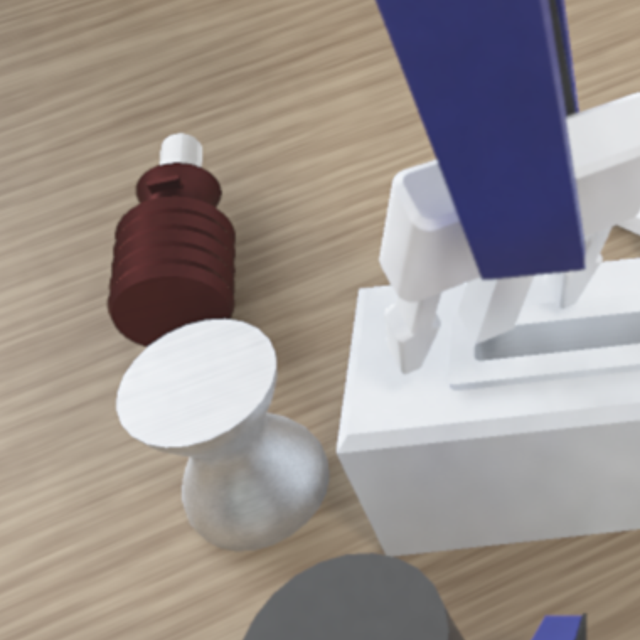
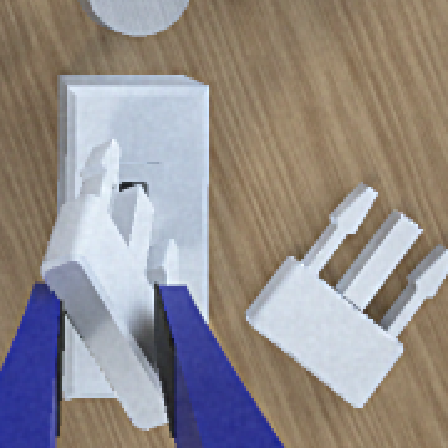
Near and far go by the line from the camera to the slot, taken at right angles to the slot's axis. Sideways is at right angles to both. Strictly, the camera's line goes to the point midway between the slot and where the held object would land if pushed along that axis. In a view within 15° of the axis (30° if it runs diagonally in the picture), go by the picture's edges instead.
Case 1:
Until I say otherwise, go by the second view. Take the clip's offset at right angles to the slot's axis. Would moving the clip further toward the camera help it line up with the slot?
No
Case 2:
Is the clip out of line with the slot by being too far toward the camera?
Yes
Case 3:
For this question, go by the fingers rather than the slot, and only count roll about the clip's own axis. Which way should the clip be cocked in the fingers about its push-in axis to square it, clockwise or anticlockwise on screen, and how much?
clockwise, 29°
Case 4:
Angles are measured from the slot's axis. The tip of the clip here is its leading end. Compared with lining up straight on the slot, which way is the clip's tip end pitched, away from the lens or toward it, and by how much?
Toward the lens, 11°
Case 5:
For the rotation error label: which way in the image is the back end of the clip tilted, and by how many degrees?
Left, 21°
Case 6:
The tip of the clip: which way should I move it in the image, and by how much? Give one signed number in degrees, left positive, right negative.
21°
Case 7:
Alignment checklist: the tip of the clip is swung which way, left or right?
right
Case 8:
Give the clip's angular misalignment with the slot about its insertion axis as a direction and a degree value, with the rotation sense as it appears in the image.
anticlockwise 29 deg
